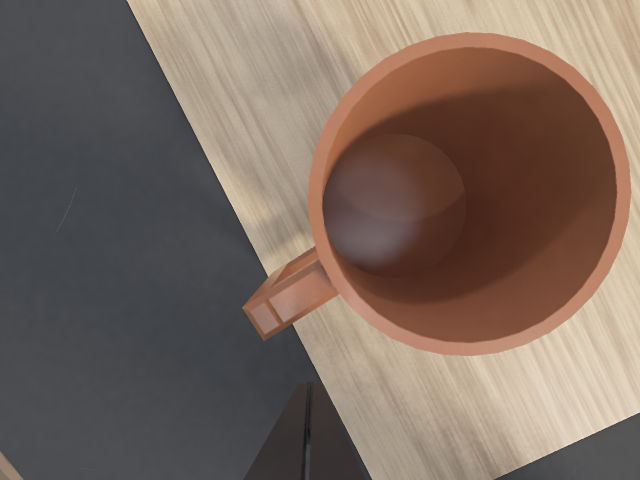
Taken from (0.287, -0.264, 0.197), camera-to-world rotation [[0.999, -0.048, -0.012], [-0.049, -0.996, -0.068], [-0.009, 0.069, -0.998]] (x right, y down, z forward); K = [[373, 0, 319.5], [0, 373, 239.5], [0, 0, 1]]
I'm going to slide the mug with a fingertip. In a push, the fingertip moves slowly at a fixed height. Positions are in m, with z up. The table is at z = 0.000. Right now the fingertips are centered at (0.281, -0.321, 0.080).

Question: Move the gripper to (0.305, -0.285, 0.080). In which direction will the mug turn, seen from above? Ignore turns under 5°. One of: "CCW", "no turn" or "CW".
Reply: no turn

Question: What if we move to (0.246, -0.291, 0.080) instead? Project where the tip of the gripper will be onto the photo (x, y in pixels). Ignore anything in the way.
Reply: (196, 303)

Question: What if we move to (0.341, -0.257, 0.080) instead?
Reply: (493, 183)

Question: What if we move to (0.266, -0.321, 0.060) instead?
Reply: (274, 365)

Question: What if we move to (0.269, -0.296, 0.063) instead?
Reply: (276, 303)

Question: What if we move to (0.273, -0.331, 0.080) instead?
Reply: (289, 420)

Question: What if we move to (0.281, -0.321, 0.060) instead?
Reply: (312, 363)
